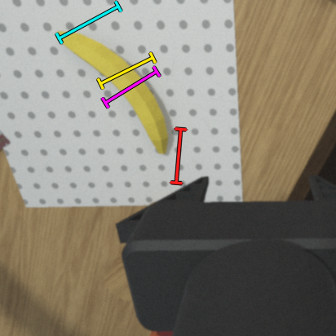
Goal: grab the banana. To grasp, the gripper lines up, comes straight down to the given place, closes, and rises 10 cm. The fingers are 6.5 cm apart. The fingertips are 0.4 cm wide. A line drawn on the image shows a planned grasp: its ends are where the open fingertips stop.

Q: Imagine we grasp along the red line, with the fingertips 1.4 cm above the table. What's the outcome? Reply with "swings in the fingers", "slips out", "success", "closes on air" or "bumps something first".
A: closes on air
